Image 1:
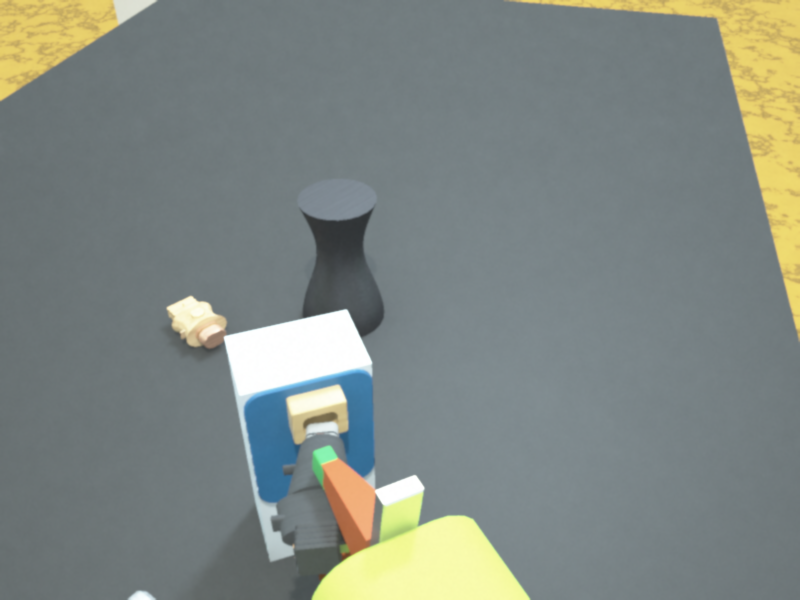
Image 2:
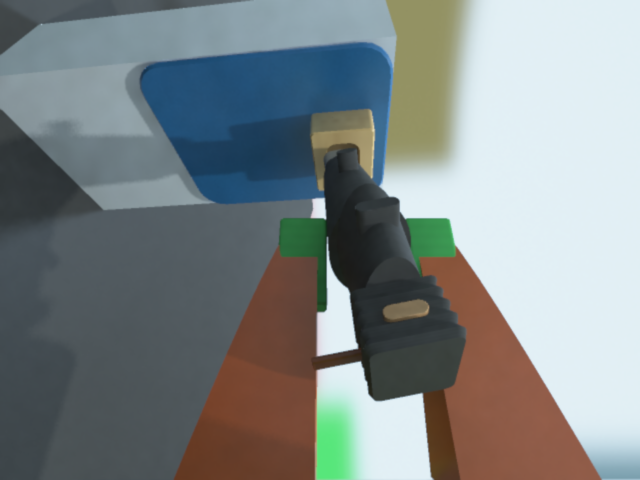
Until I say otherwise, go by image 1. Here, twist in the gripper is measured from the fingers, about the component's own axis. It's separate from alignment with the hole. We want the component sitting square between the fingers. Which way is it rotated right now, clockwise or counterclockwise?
Right now it's rotated counterclockwise, by 9°.
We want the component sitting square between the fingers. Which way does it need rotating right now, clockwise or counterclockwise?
It needs rotating clockwise, by 9°.
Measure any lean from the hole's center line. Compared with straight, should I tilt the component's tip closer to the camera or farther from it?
Closer to the camera.
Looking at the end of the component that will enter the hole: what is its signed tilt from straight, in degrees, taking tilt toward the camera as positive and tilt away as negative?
-11°
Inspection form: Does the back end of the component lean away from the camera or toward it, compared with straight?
The back end leans 11° toward the camera.
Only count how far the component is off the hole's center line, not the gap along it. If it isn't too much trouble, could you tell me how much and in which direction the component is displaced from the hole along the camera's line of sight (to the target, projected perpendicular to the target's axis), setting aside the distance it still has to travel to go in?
2 mm away from the camera
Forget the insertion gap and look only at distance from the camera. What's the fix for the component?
Move it toward the camera.
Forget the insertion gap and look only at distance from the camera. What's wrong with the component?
Too far from the camera.
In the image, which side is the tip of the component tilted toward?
Right
